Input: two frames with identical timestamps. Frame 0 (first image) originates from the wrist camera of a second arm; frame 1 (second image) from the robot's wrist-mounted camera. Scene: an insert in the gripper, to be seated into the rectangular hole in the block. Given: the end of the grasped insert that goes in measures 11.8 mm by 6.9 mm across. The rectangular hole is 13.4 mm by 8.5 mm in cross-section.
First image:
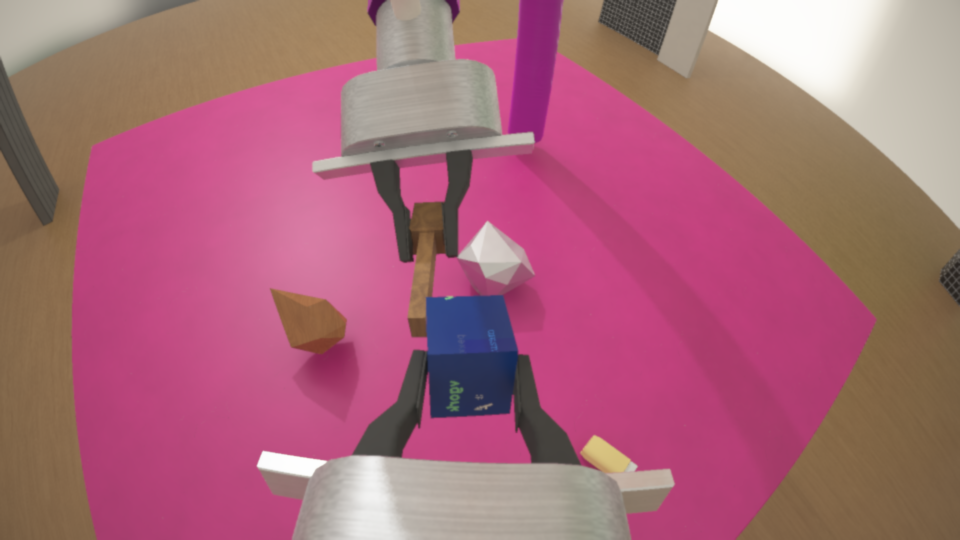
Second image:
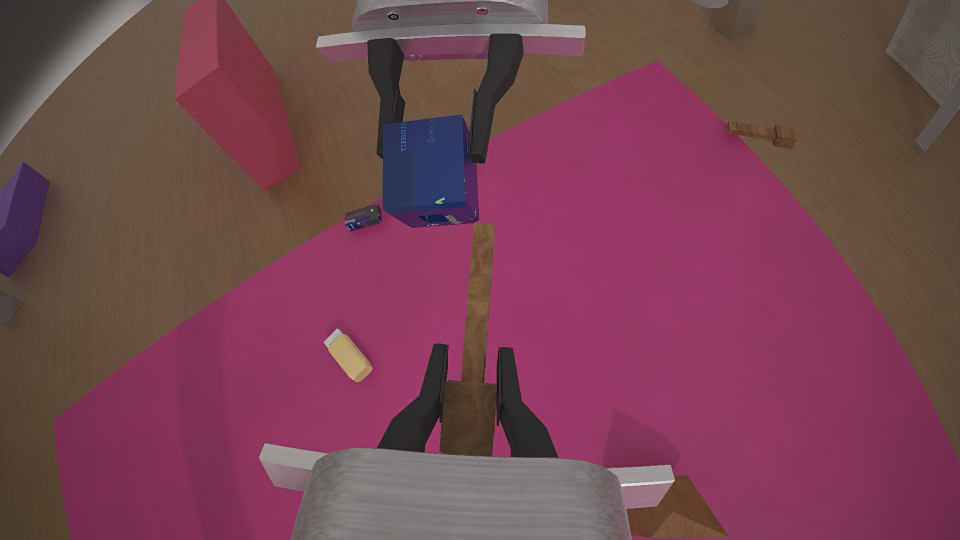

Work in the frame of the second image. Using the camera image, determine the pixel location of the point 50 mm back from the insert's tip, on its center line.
[473, 371]

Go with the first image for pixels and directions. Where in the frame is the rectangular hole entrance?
[463, 326]

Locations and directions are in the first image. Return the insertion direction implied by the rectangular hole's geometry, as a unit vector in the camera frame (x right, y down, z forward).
[0.12, 0.52, -0.85]

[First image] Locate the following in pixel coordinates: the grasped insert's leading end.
[418, 327]

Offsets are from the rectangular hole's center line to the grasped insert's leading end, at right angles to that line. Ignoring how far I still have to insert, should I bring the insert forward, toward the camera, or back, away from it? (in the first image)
I should bring it forward.

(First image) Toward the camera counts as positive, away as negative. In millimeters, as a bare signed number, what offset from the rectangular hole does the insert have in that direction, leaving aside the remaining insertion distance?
-2.8

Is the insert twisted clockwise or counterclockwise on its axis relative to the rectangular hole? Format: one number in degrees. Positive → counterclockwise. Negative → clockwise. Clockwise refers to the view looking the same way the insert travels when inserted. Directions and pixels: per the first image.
-5.0

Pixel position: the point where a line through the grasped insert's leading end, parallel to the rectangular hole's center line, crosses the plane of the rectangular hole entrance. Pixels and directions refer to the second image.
[484, 216]

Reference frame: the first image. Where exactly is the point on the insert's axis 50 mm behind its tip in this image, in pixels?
[427, 247]

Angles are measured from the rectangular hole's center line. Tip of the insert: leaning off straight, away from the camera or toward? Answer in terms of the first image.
Away

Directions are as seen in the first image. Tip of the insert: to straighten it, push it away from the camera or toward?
Toward

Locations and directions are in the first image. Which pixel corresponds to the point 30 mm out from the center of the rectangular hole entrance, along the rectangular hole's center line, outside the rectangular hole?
[457, 283]

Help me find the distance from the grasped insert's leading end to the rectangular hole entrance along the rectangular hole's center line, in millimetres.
4.4 mm

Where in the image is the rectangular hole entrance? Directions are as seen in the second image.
[434, 218]

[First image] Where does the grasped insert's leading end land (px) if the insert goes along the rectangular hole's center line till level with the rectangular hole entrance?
[418, 335]

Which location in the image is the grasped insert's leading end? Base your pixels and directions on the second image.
[484, 229]

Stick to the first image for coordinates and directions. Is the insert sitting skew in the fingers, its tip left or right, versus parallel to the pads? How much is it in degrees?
Left, 1.4°

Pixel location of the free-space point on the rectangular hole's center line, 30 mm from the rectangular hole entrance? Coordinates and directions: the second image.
[437, 303]

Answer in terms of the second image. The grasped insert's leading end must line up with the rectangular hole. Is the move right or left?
Left

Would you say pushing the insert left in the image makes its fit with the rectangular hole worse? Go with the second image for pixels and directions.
No

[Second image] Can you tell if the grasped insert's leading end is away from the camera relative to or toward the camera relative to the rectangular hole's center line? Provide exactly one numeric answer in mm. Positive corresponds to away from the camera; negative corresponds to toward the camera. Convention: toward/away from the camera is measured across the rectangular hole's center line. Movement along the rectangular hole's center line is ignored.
0.4
